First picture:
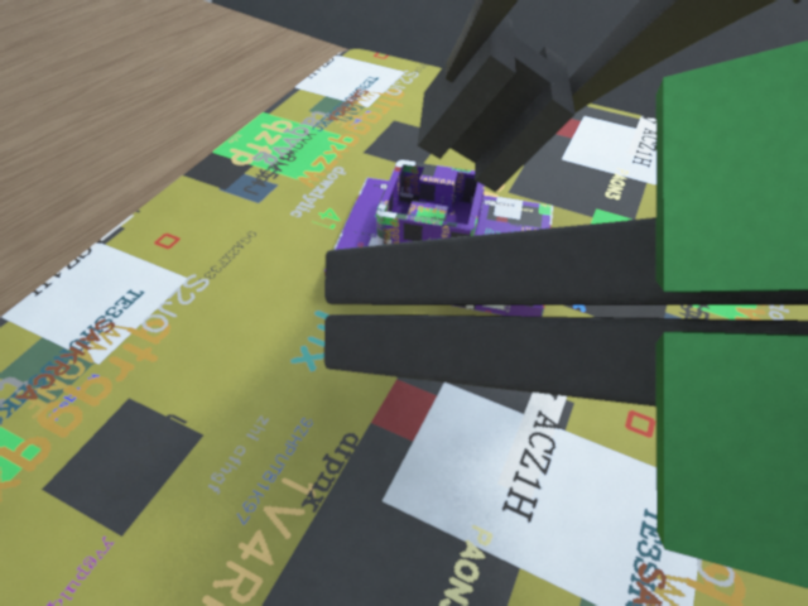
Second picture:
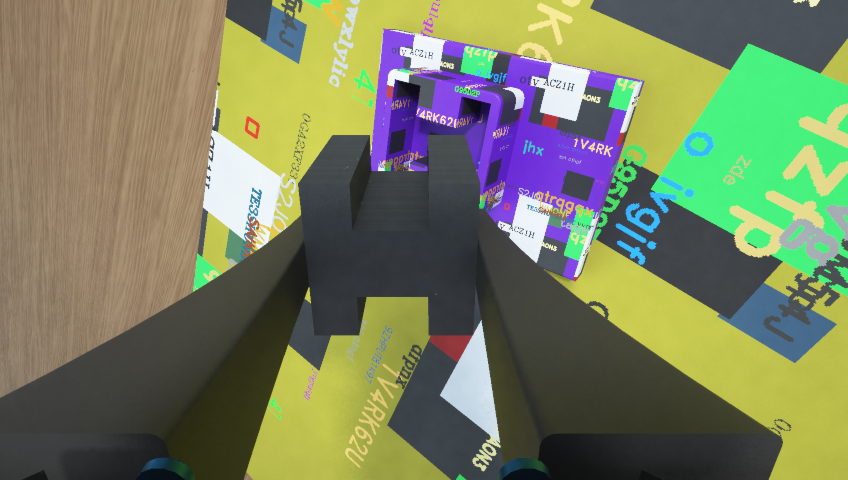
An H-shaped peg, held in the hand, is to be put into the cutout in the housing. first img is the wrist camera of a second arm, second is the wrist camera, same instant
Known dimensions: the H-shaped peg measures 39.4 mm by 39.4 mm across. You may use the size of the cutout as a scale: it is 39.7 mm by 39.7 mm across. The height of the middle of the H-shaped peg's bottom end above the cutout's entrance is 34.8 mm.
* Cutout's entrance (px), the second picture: x=432, y=145
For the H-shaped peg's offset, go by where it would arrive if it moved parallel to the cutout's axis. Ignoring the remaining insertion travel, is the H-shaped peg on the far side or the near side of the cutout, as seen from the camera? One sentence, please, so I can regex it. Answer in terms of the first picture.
It is on the near side.
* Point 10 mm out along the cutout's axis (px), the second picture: x=417, y=150
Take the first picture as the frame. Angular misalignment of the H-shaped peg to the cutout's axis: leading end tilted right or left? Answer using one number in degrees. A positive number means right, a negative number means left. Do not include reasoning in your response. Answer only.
-32
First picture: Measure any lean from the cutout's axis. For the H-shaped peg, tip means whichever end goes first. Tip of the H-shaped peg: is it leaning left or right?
Left.
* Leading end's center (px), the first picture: x=458, y=141
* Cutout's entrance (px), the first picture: x=433, y=192
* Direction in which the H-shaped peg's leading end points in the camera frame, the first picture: [-0.54, 0.50, 0.68]
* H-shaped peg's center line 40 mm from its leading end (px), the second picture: x=393, y=254
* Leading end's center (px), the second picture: x=400, y=197
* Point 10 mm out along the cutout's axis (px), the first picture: x=434, y=175
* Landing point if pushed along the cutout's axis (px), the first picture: x=452, y=206
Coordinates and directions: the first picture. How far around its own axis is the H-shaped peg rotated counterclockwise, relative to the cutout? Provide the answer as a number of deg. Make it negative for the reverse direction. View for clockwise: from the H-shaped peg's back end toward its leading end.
9
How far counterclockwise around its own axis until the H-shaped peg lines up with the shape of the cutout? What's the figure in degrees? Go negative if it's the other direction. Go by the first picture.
-9
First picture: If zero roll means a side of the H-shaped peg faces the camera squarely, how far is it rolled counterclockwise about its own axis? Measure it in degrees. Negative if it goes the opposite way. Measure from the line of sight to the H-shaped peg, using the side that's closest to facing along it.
21
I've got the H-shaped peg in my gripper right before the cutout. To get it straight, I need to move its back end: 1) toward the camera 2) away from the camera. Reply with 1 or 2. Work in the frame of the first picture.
2
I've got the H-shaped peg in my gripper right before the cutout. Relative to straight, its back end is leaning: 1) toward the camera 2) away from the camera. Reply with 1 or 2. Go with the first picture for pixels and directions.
1
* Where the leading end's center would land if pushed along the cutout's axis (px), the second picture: x=453, y=174
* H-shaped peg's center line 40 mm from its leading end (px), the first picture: x=522, y=69
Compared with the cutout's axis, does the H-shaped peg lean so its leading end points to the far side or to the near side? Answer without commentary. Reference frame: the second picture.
Far side
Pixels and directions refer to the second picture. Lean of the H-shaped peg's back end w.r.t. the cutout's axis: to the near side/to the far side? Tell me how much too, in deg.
Near side, 28 degrees
